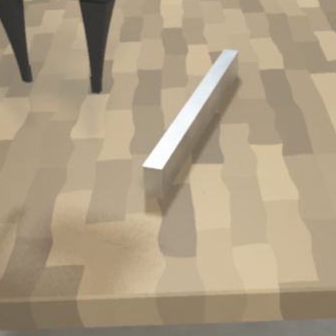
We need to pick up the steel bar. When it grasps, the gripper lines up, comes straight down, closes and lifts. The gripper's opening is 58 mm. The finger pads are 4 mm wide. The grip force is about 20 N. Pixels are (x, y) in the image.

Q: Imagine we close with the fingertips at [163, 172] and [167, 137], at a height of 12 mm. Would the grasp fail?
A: Yes.
